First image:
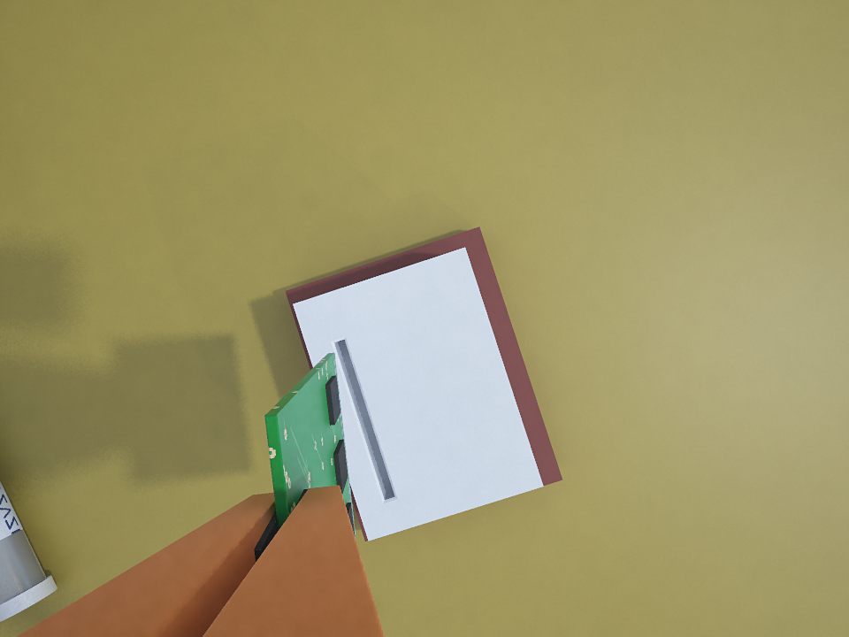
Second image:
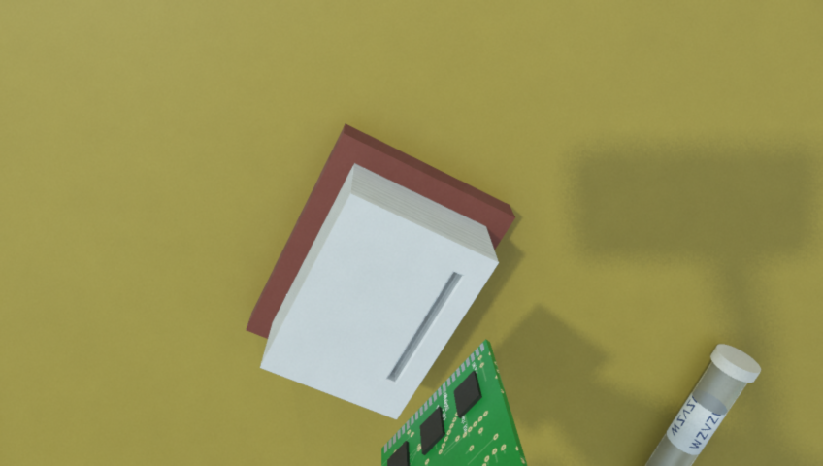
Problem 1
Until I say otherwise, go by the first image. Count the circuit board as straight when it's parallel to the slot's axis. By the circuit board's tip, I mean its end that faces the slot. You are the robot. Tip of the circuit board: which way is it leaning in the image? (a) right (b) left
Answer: b

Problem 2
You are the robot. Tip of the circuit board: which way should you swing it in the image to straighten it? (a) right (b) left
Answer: a

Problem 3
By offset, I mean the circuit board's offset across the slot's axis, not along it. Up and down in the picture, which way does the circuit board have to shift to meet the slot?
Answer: Up

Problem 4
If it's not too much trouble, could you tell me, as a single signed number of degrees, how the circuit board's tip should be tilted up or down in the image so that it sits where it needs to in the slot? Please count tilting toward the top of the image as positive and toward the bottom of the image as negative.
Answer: -4°

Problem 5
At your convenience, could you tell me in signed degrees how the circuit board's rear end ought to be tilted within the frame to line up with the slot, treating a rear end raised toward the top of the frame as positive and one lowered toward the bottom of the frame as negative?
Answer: +4°

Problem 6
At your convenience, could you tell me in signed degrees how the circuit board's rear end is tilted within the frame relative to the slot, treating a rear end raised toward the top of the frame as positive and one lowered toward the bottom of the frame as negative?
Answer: -4°

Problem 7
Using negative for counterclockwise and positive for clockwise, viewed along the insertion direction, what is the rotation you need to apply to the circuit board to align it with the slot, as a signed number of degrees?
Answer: -12°
